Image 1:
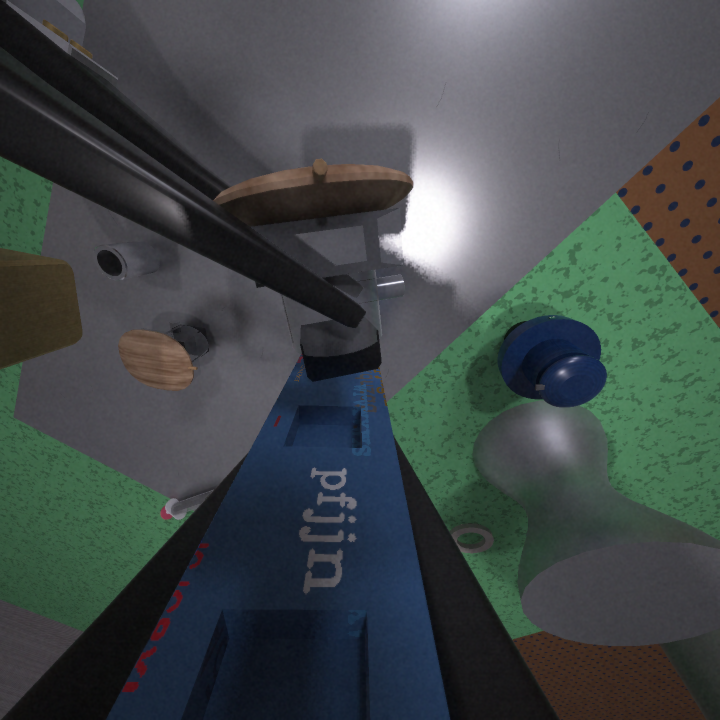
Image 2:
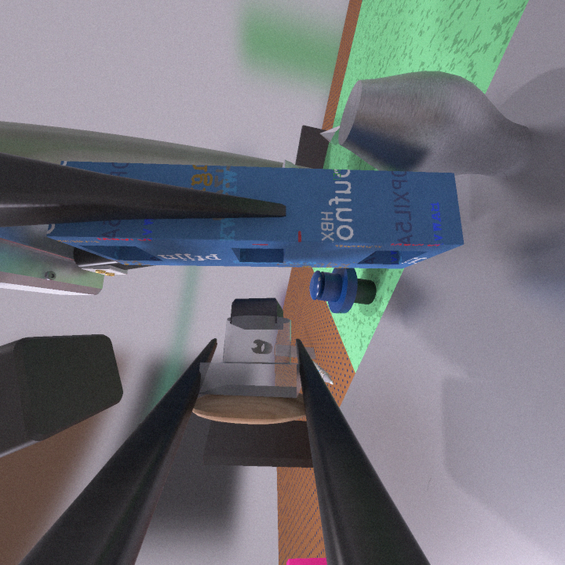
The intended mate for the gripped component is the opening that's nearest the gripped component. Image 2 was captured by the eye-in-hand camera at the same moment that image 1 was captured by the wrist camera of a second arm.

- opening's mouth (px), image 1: (326, 424)
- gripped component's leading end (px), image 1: (341, 363)
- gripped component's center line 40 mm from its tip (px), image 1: (317, 223)
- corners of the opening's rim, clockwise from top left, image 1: (298, 405), (360, 406), (362, 448), (283, 446)
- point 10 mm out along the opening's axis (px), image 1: (326, 398)
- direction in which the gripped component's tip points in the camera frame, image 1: [0.13, 0.92, 0.38]
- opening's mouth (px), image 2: (260, 256)
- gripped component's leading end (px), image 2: (259, 303)
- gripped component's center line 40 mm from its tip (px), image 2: (255, 391)
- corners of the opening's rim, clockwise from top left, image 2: (231, 248), (285, 248), (283, 262), (239, 262)
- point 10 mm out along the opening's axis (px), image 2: (259, 275)
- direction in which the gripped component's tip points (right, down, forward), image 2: [0.01, -0.94, 0.33]
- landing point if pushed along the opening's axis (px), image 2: (260, 258)
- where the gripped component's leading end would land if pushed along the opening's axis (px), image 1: (340, 424)
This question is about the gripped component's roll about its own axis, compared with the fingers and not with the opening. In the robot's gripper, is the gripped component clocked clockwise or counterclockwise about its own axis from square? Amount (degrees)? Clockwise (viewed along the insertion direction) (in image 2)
counterclockwise, 10.4°
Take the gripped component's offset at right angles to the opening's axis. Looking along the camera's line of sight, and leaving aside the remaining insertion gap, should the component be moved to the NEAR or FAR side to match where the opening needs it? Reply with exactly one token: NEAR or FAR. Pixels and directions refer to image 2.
NEAR
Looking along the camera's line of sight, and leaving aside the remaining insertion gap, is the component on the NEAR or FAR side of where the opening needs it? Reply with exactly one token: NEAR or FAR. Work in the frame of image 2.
FAR
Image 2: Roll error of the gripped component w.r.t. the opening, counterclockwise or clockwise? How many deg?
counterclockwise, 10.0°
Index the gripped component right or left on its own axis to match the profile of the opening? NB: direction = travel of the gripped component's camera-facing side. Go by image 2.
right
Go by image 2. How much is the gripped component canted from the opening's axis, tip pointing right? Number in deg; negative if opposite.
1.5
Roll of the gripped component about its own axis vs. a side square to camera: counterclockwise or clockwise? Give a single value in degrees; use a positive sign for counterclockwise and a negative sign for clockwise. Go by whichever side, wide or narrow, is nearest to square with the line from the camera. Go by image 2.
14.1
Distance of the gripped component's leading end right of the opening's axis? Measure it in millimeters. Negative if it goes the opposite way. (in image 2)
0.4
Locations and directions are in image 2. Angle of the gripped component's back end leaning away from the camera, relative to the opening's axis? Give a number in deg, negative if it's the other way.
-9.5
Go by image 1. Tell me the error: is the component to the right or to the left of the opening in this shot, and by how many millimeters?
To the right, 4.9 millimeters
